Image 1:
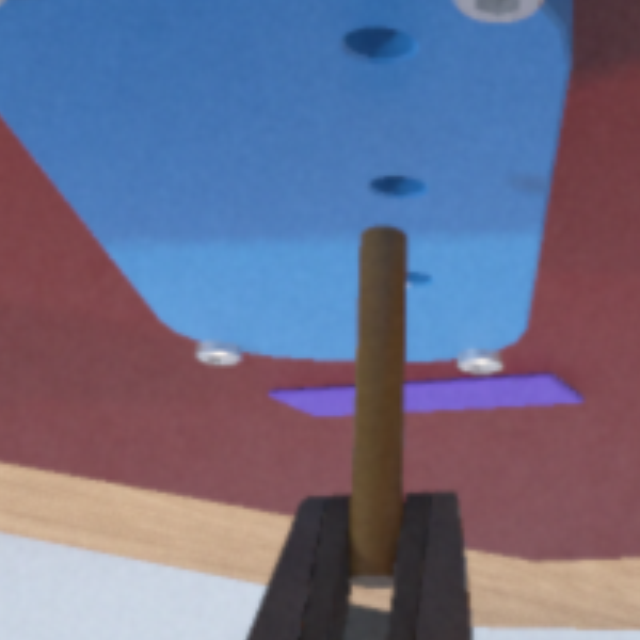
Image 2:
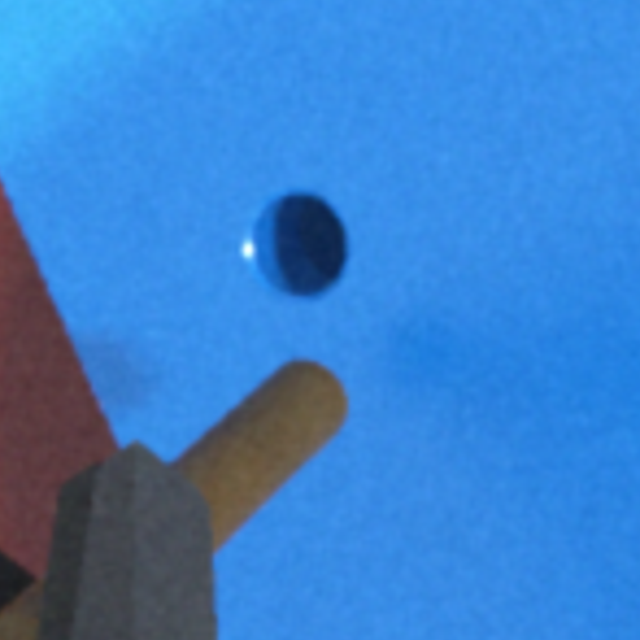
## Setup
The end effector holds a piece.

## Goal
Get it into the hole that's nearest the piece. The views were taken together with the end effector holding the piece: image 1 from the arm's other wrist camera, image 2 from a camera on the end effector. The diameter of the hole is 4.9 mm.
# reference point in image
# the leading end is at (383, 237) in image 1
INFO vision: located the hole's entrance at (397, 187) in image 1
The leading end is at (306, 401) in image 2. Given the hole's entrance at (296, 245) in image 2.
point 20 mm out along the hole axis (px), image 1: (387, 407)
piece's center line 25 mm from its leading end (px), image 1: (376, 526)
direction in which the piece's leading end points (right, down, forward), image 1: [0.01, -0.94, 0.34]
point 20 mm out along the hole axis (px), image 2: (103, 304)
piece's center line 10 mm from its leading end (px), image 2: (223, 478)
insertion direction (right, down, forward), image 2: [0.45, -0.17, 0.88]
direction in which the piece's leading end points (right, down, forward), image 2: [0.40, -0.33, 0.85]
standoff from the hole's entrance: 7 mm
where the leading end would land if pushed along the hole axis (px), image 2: (365, 376)
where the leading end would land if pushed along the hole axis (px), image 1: (387, 156)

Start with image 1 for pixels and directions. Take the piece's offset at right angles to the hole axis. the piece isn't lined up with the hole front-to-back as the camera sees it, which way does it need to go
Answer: back, away from the camera

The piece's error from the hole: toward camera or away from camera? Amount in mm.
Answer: Toward camera, 7 mm.

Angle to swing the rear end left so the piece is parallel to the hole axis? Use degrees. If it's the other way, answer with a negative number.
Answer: 1

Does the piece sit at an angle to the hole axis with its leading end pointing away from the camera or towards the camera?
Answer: away

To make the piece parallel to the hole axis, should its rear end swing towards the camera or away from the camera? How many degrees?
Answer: away, 9°
